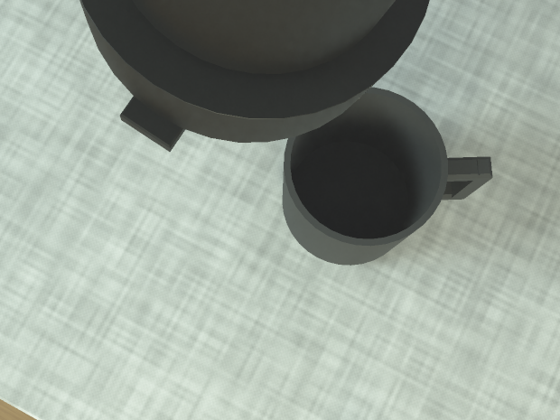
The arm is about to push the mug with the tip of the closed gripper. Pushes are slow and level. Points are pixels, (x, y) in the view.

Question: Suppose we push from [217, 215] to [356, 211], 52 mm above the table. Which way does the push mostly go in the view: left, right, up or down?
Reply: right

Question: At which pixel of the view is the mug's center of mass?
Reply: [363, 187]

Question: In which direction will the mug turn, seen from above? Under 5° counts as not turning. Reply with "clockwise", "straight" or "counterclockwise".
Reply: counterclockwise
